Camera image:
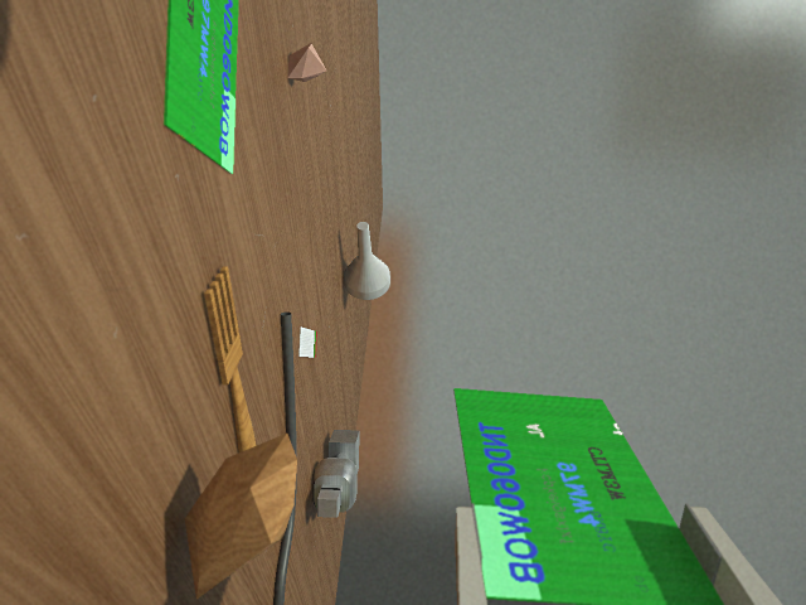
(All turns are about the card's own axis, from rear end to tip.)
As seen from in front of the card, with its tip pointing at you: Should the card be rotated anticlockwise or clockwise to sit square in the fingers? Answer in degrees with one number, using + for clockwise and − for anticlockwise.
5.1
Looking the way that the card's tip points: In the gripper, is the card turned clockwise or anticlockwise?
clockwise
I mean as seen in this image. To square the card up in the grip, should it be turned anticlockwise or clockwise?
anticlockwise
